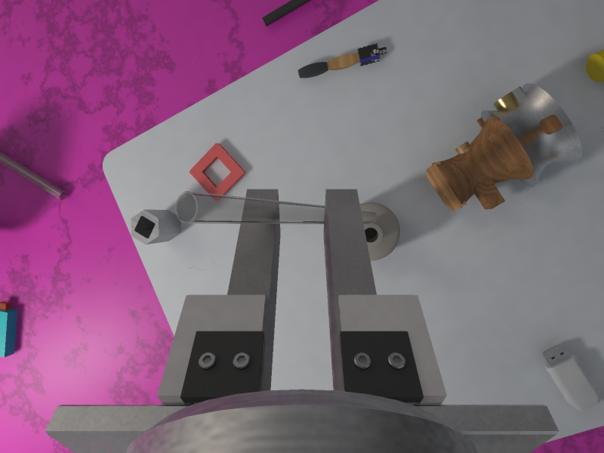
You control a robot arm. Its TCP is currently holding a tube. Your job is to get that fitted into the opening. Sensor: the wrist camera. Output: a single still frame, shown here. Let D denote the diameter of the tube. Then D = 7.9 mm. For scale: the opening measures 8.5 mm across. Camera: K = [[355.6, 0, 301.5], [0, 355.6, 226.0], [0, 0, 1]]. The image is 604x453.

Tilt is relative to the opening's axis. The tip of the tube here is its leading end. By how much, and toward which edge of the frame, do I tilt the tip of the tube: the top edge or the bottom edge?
2° toward the top edge
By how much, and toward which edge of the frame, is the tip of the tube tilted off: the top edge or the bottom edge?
2° toward the bottom edge
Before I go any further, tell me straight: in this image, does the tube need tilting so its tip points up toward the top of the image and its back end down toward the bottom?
Yes
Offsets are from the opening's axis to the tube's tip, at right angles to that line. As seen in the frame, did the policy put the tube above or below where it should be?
Above
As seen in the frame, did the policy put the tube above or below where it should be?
Above
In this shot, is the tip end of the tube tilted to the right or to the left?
It's tilted to the right.
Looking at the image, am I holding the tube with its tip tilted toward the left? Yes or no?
No
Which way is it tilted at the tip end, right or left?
right
